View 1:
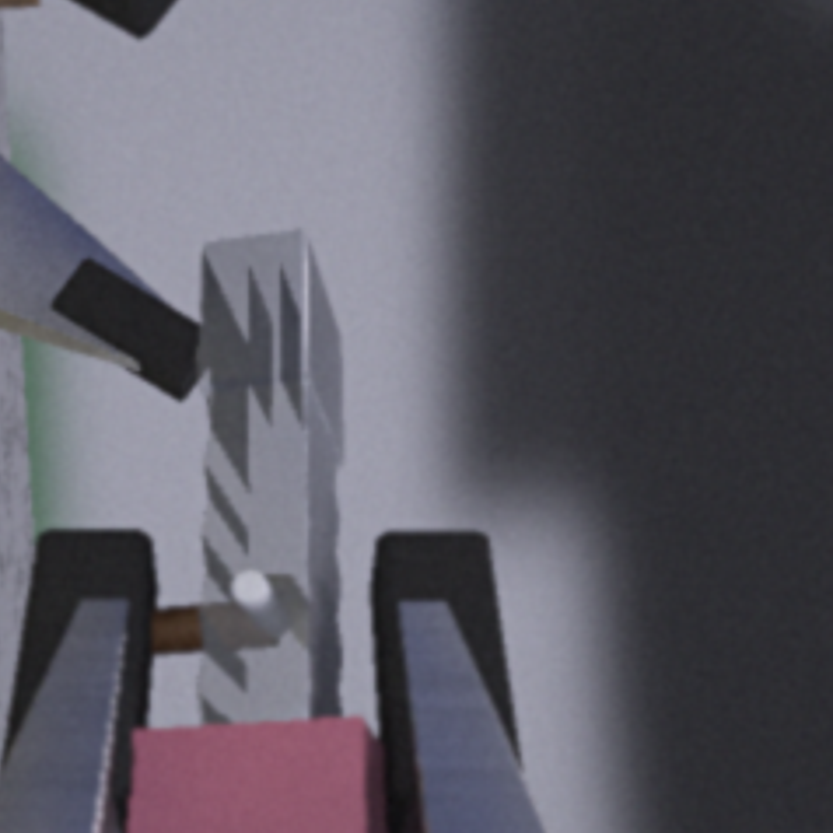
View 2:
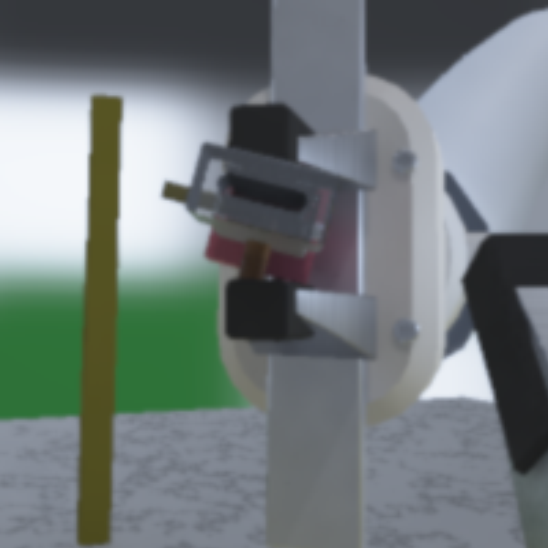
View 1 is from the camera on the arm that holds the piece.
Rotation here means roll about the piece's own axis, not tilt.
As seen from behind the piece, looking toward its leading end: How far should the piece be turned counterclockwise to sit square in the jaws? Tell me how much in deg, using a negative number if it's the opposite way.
-14

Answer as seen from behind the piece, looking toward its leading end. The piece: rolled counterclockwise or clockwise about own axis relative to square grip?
counterclockwise
